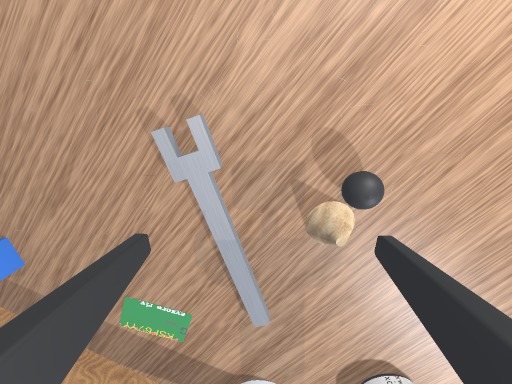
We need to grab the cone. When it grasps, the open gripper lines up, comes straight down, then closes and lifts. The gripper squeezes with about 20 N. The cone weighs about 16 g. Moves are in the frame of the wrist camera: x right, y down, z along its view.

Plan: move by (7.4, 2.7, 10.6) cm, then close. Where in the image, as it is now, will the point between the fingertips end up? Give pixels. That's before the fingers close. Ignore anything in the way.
(335, 244)

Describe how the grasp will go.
It slips out of the fingers as they lift.
